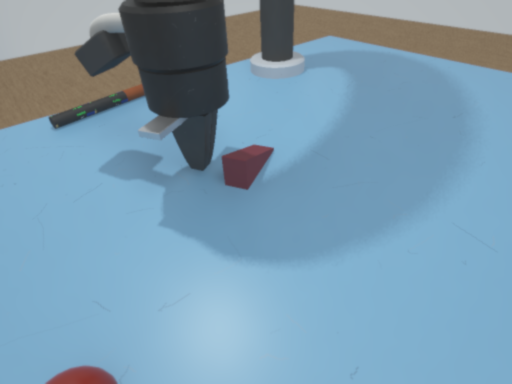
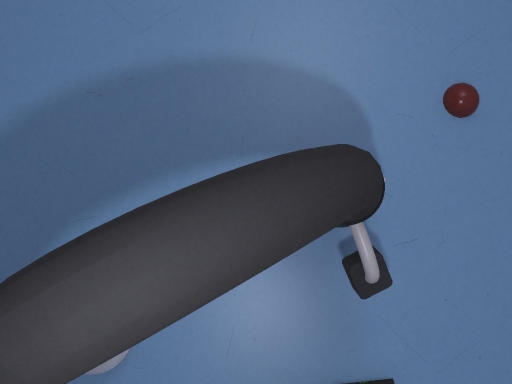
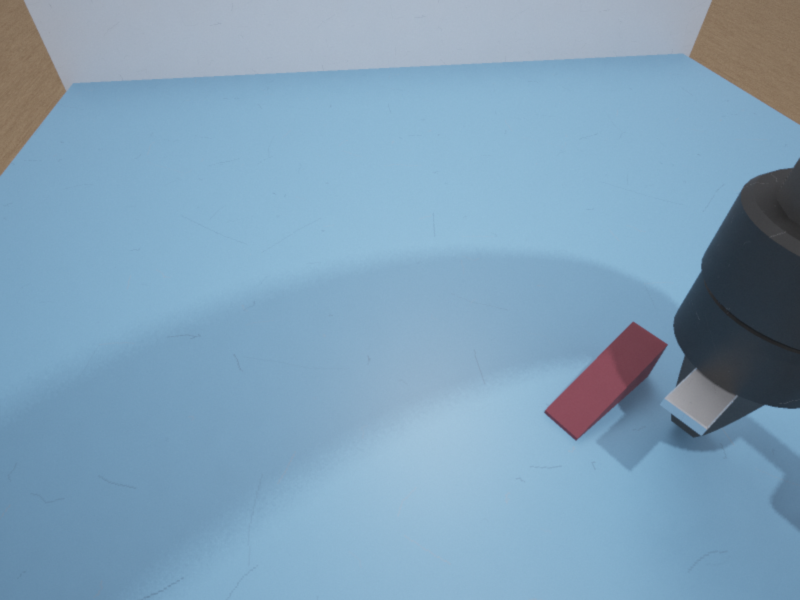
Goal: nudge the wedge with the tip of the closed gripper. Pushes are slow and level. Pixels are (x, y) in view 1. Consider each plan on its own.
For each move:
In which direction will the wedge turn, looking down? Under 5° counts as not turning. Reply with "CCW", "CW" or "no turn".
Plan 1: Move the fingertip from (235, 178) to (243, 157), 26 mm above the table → no turn
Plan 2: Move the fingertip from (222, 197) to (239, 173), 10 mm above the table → no turn
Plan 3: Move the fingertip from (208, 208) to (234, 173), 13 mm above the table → no turn
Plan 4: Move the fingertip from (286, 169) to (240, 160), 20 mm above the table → CW
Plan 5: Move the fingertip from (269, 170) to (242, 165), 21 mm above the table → CW
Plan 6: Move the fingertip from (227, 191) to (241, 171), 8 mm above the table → no turn
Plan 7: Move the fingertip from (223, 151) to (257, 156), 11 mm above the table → CW
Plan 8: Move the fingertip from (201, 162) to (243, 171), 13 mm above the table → CCW
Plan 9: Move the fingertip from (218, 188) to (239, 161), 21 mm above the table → no turn
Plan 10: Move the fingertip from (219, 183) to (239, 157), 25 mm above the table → no turn
